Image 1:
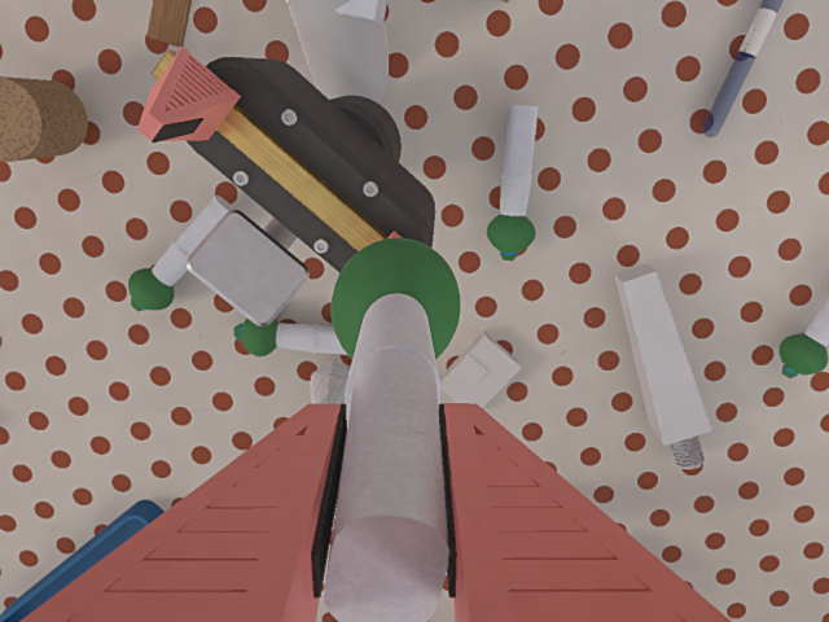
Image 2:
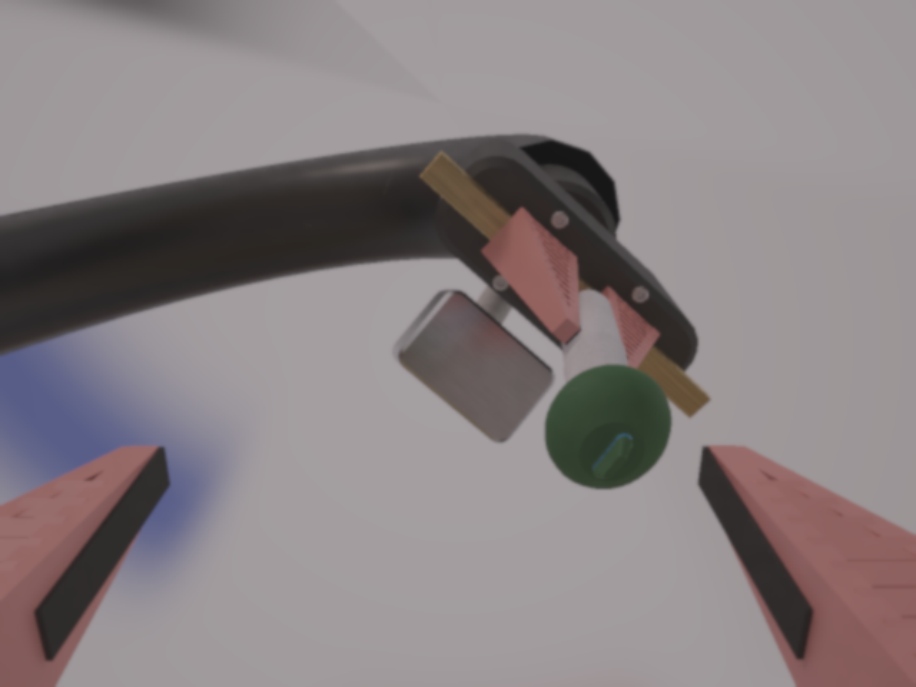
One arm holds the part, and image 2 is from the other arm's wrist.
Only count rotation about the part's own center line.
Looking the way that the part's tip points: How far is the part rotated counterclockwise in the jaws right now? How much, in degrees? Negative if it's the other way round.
-10.3

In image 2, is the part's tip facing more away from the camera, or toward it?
toward

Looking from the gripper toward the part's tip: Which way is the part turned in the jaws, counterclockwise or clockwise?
clockwise

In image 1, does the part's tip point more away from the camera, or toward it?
away

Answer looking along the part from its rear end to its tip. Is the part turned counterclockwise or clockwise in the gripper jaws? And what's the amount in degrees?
clockwise, 10.3°

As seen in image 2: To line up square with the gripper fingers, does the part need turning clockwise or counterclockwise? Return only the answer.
clockwise
